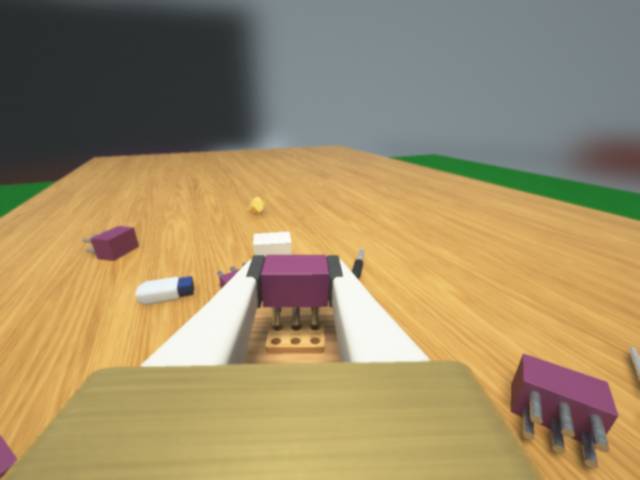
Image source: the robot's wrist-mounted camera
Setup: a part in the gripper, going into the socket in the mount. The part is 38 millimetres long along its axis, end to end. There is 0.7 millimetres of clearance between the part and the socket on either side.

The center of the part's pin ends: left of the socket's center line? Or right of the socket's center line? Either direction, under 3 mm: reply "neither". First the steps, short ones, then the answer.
Bottom at (296, 316), socket at (296, 333)
Gap along the axis ≈ 9.3 mm
Pushed straight in, it lands at (296, 328)
Its miss has a component of 0.6 px right
Scale that way ≈ 1.58 px/mm
Offset = 0.6 / 1.58 = 0.4 mm
=> neither

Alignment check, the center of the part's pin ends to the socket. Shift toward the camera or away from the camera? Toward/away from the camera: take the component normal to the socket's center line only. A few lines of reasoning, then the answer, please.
Bottom at (296, 316), socket at (296, 333)
Gap along the axis ≈ 9.3 mm
Pushed straight in, it lands at (296, 328)
Its miss has a component of 4.9 px away from the camera
Scale that way ≈ 1.09 px/mm
Offset = 4.9 / 1.09 = 4.5 mm
=> Toward

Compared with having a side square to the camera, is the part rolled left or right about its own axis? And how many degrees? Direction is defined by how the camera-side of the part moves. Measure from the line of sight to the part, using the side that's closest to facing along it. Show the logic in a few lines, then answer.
Across its bottom, its midline runs from (274, 316) to (317, 316)
Square to the camera, that would run from (274, 317) to (317, 316)
So it's rolled about 2° left
=> Left, 2°

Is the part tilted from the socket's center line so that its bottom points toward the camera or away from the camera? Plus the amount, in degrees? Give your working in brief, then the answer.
Bottom at (296, 316)
30 mm back along its center line: (295, 274)
If it were straight, that would be at (294, 275)
The difference has a component of 1.0 px away from the camera
At about 0.89 px/mm, that's 1.0 / 0.89 = 1.1 mm
Its back end leans asin(1.1 / 30) = 2° that way, so its bottom points toward the camera
=> Toward, 2°
